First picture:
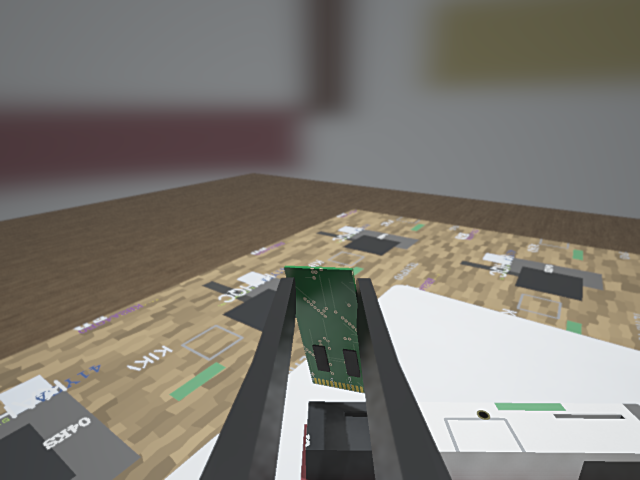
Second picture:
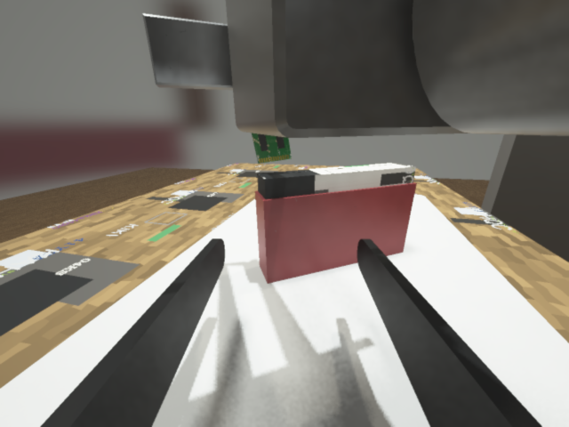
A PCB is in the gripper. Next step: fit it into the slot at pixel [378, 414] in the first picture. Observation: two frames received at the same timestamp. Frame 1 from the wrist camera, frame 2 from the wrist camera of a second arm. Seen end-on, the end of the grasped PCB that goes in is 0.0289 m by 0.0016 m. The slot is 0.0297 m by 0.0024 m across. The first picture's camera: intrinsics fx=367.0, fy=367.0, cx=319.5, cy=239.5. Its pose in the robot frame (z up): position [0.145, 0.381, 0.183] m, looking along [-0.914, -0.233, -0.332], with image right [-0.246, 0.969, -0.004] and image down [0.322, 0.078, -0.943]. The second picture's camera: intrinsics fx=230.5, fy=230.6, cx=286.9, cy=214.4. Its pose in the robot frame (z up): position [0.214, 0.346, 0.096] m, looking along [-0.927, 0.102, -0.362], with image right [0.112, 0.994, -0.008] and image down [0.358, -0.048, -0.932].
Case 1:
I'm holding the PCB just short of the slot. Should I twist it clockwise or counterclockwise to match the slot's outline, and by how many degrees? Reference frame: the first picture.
Counterclockwise, 24 degrees.
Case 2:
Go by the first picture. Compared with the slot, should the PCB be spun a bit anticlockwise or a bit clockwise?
anticlockwise
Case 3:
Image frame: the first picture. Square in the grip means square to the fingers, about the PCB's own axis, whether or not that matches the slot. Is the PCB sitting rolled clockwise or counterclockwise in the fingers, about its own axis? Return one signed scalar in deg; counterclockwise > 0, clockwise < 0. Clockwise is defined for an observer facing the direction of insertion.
-23
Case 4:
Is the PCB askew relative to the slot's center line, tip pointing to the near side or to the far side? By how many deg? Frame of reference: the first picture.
far side, 4°
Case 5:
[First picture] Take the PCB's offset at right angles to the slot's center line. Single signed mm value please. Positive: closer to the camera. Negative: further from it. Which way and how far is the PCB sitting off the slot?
-3.0
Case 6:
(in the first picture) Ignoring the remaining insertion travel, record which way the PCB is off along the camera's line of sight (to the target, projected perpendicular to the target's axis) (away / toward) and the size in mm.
Away, 3.0 mm
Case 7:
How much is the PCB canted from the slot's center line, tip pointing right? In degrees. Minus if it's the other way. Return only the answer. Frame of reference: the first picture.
+10
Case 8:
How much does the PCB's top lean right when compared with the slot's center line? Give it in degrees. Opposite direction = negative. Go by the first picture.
-10
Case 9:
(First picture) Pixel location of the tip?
(342,388)
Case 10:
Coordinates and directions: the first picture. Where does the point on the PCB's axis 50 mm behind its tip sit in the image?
(321,291)
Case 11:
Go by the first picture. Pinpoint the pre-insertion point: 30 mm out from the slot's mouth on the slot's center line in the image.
(382,356)
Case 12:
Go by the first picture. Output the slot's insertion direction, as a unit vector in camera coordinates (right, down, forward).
[0.00, 0.94, 0.33]
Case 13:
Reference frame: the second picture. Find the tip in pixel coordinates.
(274,161)
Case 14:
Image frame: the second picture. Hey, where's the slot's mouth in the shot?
(294,172)
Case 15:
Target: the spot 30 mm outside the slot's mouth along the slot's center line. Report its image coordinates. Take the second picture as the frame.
(294,135)
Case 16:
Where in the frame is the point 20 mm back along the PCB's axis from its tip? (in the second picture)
(270,136)
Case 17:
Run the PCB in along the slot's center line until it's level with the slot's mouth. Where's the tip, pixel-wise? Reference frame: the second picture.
(275,172)
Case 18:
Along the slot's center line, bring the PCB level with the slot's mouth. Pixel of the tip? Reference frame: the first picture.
(342,405)
